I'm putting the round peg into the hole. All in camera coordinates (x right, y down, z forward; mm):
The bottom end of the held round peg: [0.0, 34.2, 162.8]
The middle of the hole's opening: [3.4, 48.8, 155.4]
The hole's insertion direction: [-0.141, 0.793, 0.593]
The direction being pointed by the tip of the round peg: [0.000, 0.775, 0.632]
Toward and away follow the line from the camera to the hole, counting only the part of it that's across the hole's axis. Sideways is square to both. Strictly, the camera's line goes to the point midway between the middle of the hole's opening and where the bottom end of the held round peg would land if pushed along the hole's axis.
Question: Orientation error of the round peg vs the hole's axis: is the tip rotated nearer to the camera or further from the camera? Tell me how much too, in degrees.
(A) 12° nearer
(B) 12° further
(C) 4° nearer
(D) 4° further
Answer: D

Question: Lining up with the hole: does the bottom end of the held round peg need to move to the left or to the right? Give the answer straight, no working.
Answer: Right

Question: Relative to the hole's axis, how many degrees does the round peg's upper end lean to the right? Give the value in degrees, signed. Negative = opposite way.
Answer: -7

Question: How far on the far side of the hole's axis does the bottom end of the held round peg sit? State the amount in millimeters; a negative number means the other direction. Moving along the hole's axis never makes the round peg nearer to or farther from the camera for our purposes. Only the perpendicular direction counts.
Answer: 14
